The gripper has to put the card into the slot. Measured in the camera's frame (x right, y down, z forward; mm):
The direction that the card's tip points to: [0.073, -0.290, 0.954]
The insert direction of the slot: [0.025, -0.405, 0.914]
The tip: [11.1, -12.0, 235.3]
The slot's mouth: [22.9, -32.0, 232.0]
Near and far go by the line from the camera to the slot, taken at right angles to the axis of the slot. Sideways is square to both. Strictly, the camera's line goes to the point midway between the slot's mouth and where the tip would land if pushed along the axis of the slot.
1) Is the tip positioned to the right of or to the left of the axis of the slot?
left

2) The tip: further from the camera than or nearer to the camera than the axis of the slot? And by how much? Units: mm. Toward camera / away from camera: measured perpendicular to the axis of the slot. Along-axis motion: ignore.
17.6 mm further

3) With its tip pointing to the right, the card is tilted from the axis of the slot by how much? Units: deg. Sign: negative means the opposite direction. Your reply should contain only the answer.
+2

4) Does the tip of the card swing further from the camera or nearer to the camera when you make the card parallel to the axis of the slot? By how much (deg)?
7 deg nearer
